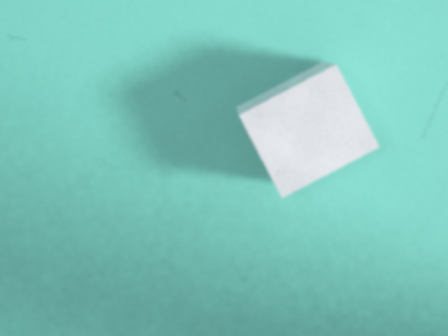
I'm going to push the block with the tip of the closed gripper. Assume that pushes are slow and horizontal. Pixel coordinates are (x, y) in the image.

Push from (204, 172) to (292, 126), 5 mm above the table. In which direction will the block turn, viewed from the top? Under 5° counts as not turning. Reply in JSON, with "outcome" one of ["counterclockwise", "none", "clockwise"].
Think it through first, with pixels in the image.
In the image, it goes mostly right.
The center of mass is at (304, 126). Projected to the push's height, it's at (301, 122).
The push's line passes through the center of mass.
Pushing right, through the center of mass, slides it with almost no turn.
Answer: {"outcome": "none"}
